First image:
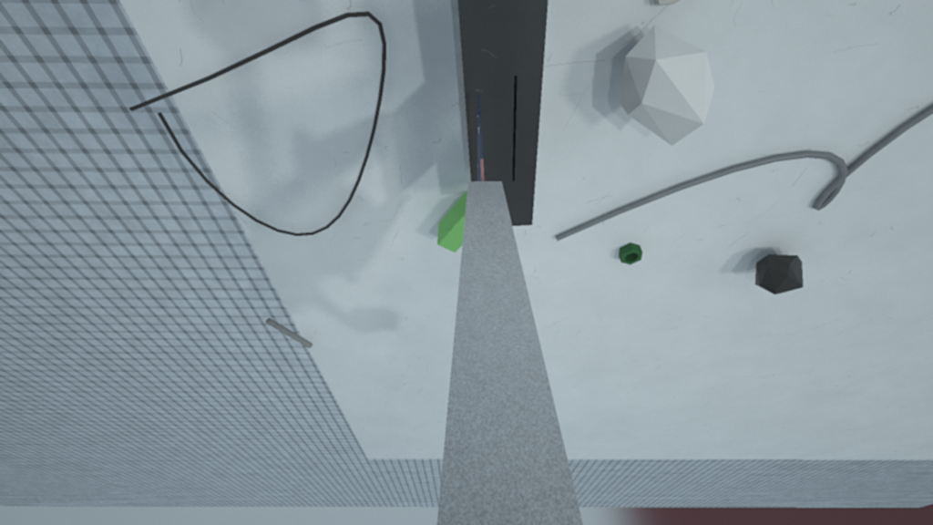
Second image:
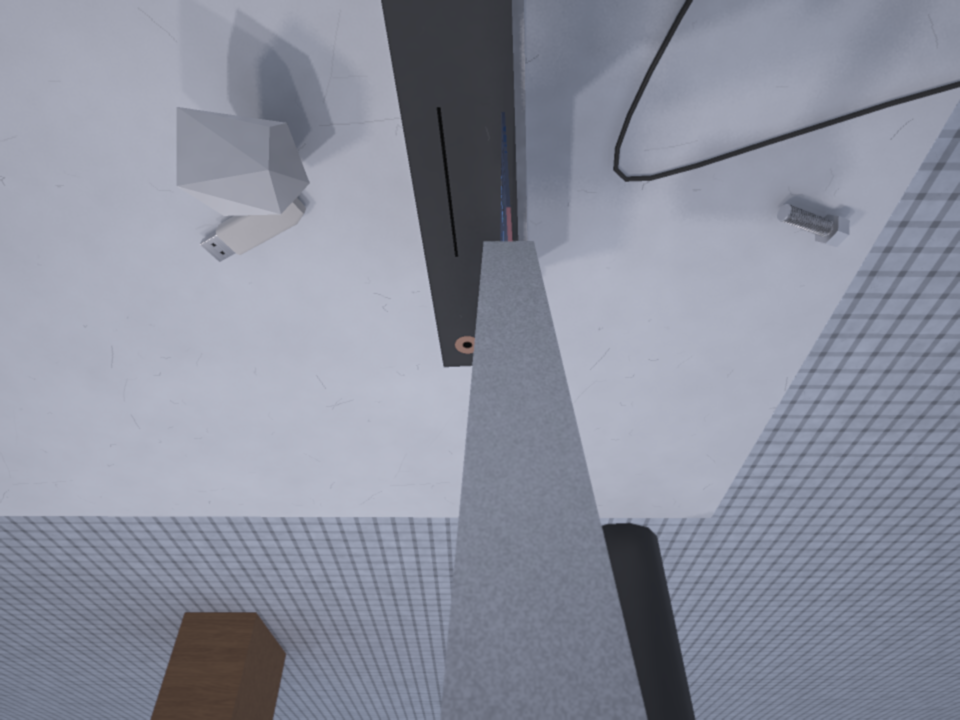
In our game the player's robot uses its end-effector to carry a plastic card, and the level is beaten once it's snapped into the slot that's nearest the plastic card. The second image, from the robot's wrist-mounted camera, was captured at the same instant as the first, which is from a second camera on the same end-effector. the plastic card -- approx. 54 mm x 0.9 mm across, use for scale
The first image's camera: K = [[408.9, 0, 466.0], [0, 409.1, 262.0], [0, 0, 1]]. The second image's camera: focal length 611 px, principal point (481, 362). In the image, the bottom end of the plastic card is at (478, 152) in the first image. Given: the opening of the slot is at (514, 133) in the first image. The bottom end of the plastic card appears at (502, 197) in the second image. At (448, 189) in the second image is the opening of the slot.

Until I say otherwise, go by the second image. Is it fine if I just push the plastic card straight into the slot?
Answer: Not yet. Twist the plastic card 3 deg counterclockwise, as seen from its back end. Move the plastic card 1.69 cm left and 0.38 cm away from the camera. Then push it straight in.
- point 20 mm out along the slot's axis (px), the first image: (518, 158)
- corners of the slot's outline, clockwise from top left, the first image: (514, 78), (517, 77), (514, 179), (512, 179)
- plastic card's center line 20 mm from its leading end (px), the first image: (479, 178)
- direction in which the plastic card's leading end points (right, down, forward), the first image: [0.00, -0.74, 0.67]
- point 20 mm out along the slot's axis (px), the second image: (446, 226)
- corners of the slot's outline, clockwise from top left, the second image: (436, 110), (441, 110), (458, 254), (454, 254)
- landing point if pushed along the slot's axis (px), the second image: (501, 179)
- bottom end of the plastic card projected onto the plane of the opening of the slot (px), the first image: (478, 140)
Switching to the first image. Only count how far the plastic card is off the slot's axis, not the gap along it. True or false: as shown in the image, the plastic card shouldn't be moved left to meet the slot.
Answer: True
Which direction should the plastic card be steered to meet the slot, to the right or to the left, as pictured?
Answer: It should be steered to the right.
